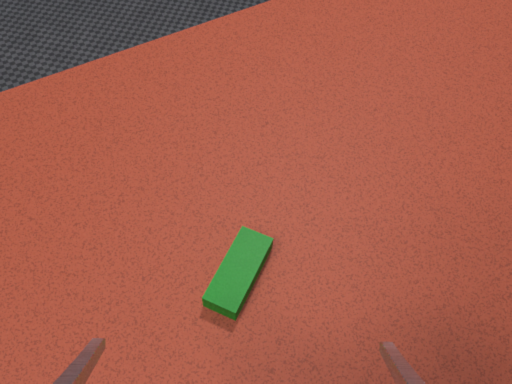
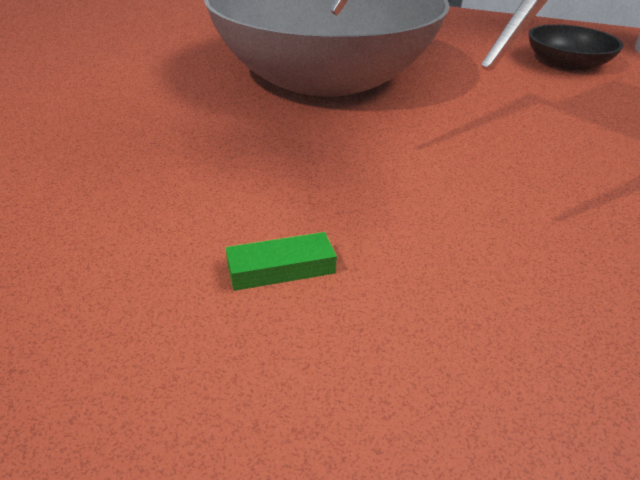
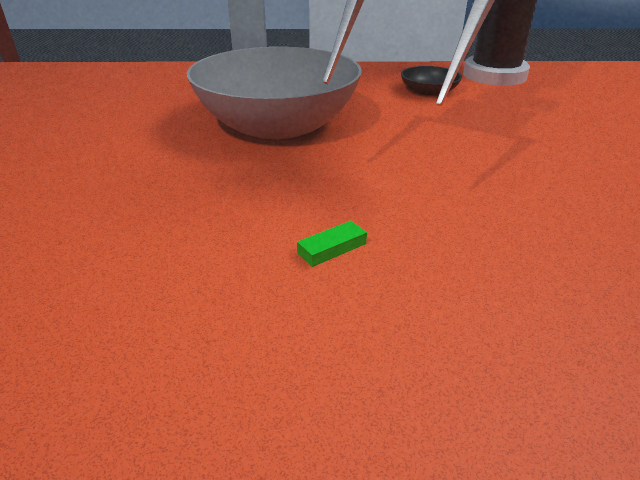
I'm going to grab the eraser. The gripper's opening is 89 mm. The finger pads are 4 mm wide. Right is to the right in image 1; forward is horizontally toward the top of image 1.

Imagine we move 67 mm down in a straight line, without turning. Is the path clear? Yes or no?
Yes
